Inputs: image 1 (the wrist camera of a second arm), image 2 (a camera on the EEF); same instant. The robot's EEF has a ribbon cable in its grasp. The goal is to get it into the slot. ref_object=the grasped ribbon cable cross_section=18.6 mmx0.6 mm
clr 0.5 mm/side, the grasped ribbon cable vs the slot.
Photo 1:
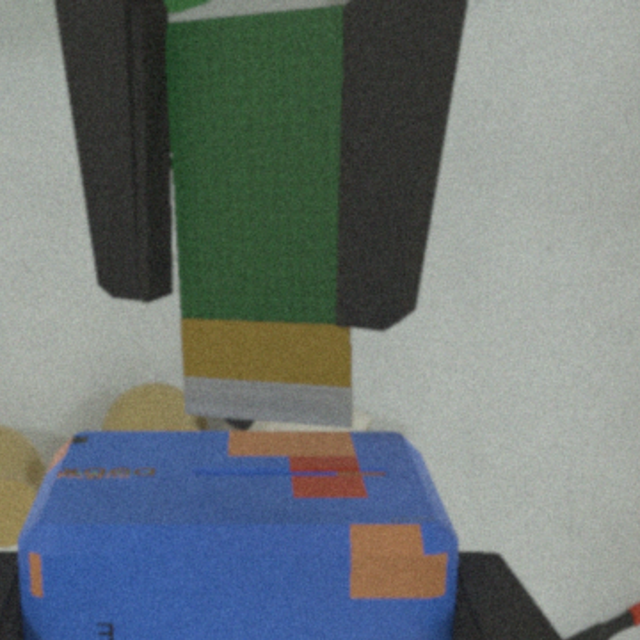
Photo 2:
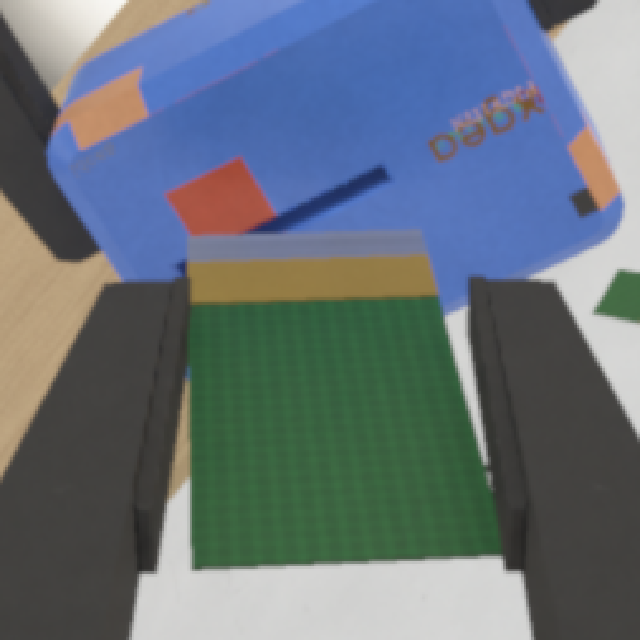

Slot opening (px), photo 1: x=290, y=471
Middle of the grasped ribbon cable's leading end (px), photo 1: x=266, y=420
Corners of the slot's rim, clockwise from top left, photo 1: x=195, y=468, x=385, y=468, x=387, y=474, x=195, y=474
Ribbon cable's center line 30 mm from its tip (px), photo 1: x=253, y=110
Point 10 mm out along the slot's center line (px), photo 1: x=292, y=377
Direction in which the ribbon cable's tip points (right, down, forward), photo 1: [0.04, 0.97, 0.24]
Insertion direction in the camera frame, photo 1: [0.00, 0.95, 0.32]
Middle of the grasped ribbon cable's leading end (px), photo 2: x=304, y=235
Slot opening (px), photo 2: x=282, y=225
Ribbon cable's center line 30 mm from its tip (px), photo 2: x=337, y=469
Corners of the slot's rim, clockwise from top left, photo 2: x=175, y=267, x=382, y=166, x=391, y=182, x=184, y=282
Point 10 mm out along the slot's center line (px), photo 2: x=279, y=283
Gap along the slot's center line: 6 mm
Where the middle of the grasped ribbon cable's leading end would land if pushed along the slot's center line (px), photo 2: x=304, y=204
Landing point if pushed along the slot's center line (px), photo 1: x=265, y=474
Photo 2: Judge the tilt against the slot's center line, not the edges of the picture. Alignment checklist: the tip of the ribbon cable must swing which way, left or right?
right
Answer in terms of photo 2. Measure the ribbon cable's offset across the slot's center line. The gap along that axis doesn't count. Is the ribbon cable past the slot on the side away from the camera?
No
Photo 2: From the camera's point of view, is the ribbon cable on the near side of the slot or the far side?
The near side.
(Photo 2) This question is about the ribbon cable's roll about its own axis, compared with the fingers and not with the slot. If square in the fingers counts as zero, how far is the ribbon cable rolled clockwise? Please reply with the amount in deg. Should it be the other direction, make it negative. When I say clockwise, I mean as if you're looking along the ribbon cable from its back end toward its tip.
0.9
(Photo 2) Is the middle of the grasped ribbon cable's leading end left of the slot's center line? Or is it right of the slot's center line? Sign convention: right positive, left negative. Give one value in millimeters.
2
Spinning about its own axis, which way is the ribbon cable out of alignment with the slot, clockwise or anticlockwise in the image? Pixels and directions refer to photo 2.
It's out clockwise.
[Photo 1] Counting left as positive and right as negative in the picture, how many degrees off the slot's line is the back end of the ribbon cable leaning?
2.7°
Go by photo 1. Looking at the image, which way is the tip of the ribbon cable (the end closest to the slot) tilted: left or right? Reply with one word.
right
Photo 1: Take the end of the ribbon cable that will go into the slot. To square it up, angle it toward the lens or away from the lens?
Away from the lens
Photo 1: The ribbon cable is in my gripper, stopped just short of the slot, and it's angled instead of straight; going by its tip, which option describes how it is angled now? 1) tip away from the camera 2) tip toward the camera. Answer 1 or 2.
2
